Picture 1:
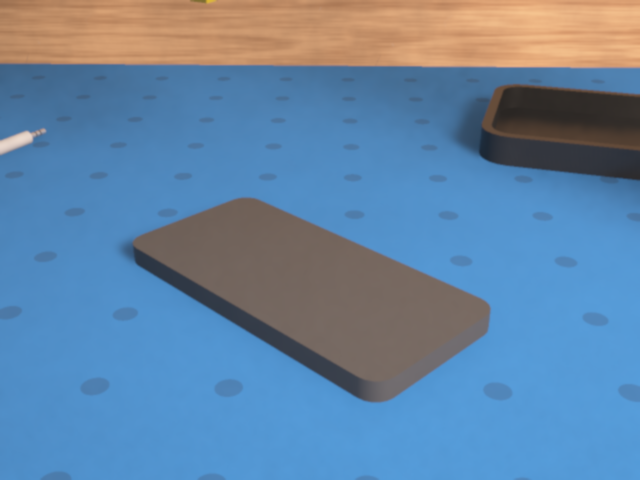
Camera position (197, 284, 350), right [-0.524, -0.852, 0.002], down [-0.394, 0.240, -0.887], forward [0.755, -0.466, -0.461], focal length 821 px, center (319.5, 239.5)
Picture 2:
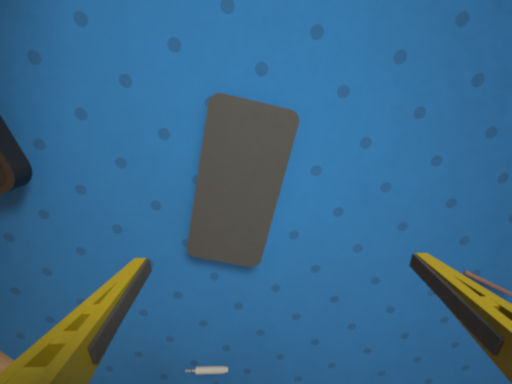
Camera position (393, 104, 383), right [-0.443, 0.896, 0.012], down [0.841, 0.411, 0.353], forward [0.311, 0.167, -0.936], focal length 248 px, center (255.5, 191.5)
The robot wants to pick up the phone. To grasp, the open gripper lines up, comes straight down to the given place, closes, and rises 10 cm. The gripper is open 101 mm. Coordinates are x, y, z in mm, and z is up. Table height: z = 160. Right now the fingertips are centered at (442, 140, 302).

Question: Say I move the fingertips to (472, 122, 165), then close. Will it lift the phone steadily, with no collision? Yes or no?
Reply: Yes

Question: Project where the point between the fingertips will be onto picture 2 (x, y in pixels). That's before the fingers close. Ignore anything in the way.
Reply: (233, 188)
